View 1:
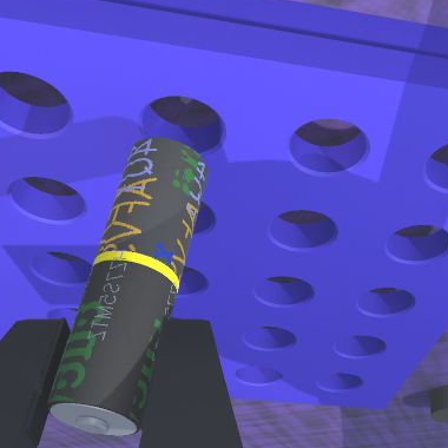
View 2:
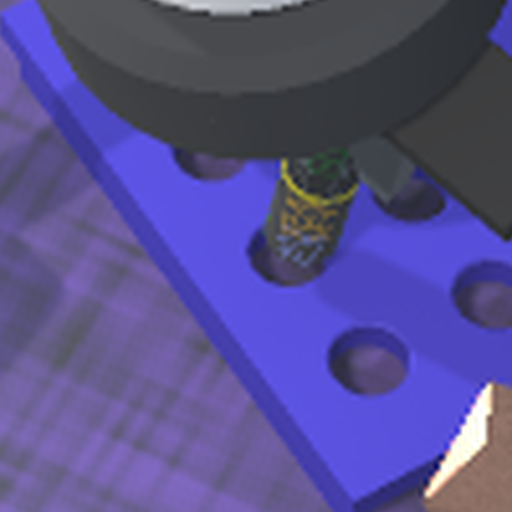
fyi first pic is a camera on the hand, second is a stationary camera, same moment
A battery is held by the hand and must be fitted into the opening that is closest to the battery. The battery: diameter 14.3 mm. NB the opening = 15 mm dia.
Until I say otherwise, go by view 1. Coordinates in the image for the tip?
[169, 163]

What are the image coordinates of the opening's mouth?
[182, 129]

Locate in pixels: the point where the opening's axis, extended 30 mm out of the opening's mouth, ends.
[166, 265]

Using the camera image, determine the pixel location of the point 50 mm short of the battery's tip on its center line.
[93, 420]

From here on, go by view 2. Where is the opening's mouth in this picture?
[289, 251]

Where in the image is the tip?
[302, 232]

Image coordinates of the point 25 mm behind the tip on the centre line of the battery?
[323, 165]

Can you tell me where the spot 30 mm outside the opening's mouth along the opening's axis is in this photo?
[296, 157]

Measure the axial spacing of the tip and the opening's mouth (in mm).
7.3 mm

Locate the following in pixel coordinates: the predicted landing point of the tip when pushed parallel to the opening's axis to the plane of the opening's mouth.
[300, 253]

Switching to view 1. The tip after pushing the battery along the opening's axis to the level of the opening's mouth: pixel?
[173, 133]

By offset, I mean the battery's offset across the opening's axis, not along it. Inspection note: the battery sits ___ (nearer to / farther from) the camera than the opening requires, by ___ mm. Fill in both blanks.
Farther from, 1.5 mm

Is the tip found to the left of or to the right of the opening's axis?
Left

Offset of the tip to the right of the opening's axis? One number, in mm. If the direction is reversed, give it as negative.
-1.5

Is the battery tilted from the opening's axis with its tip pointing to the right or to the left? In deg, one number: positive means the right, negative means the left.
7

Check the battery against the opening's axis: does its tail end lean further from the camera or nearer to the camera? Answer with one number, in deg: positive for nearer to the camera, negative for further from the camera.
-3

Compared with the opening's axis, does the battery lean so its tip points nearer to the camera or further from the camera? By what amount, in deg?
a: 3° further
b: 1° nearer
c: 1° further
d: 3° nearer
d

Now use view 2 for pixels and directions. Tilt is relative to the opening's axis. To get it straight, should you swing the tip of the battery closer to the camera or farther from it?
closer

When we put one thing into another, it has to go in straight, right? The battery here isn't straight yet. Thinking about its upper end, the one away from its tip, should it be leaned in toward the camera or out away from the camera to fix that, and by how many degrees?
Out away from the camera, 5 degrees.
